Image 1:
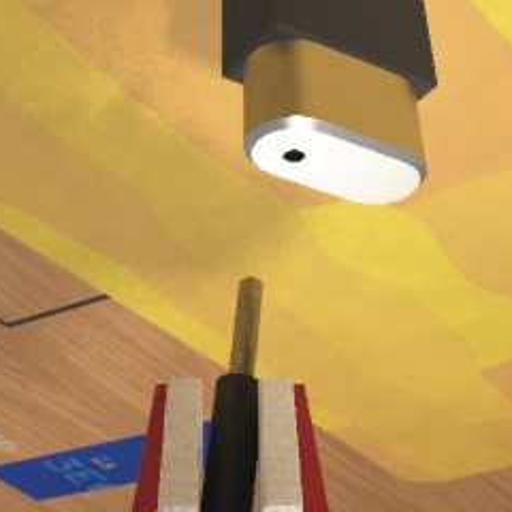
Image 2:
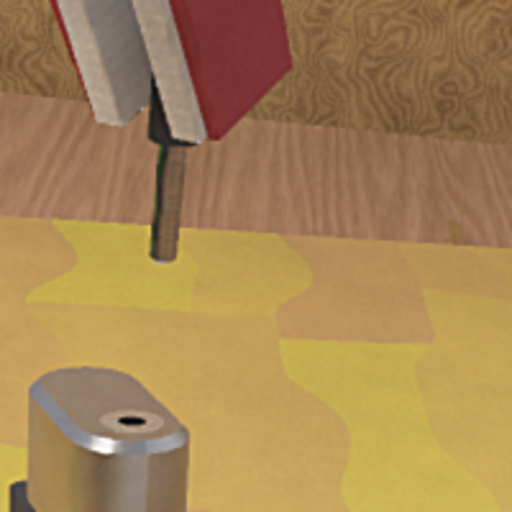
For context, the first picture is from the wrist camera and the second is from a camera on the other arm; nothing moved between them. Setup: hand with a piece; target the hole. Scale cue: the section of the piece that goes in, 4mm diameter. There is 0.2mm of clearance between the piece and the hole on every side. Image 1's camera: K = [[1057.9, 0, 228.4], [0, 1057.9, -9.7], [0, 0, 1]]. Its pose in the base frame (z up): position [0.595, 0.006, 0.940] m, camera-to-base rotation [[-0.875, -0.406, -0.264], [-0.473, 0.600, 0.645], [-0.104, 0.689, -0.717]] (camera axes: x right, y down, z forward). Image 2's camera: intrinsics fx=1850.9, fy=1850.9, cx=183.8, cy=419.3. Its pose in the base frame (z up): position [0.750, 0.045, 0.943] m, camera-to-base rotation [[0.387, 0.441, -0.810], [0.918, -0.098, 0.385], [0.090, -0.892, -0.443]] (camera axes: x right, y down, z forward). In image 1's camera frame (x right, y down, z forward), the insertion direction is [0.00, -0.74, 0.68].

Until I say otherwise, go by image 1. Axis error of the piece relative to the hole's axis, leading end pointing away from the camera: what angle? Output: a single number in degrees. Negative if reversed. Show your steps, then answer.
If it were straight, the piece would be seen about 63° from end-on
It's seen about 59° from end-on
Its rear end leans 63 - 59 = 4° closer to the camera, so its leading end points farther from the camera
So: +4
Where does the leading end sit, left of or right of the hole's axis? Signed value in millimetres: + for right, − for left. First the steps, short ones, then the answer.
Leading end at (251, 281), hole at (294, 155)
Gap along the axis ≈ 27.8 mm
Pushed straight in, it lands at (249, 140)
Its miss has a component of 44.1 px left
Scale that way ≈ 5.44 px/mm
Offset = 44.1 / 5.44 = 8.1 mm
So: -8.1
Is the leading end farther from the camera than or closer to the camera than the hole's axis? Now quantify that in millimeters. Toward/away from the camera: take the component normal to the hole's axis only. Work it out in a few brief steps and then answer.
Image 1: leading end at (251, 281), hole at (294, 155)
Image 2: leading end at (162, 260), hole at (131, 421)
Let g be the gap along the axis, d the offset away from image 1's camera, and s the offset to the right in image 1
s ≈ -8.1 mm
In image 1 it looks 20.1 mm out along the axis: 0.83 g + 0.55 d + 0.01 s = 20.1
In image 2 it looks 3.4 mm across the axis (right is positive): 0.59 d - 0.81 s = 3.4
Solving: g = 27.9 mm, d = -5.4 mm
So: closer, 5.4 mm
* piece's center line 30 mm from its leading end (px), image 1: (231, 464)
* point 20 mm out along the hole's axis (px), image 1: (298, 253)
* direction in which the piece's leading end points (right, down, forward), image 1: [0.11, -0.68, 0.72]
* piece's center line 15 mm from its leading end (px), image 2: (171, 159)
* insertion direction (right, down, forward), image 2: [-0.05, 0.94, 0.34]
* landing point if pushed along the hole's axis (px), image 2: (154, 443)
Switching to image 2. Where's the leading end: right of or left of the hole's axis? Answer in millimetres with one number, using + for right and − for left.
+3.4
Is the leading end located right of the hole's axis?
yes
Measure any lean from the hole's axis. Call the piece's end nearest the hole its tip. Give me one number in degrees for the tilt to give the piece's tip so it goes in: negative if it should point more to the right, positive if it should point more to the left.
-2°
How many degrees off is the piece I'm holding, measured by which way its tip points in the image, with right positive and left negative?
-2°
